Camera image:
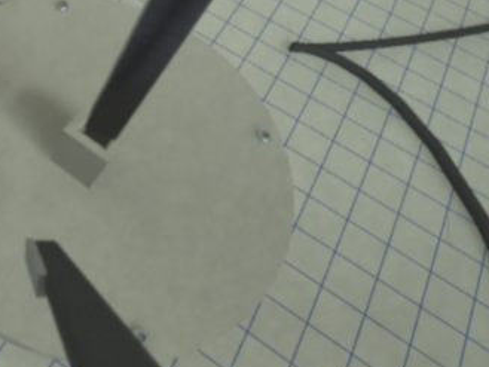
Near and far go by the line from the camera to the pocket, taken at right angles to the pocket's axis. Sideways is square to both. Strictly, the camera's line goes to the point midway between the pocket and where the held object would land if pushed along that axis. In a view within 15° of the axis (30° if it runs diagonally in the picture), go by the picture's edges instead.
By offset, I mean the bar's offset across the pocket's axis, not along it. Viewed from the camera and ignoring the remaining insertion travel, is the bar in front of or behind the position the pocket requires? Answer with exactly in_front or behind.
in_front
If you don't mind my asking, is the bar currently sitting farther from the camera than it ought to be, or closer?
closer
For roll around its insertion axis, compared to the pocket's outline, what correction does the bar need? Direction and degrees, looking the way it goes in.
Clockwise 16°
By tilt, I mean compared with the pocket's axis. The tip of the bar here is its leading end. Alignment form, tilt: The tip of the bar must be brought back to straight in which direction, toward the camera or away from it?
The tip must be brought back 2° away from the camera.
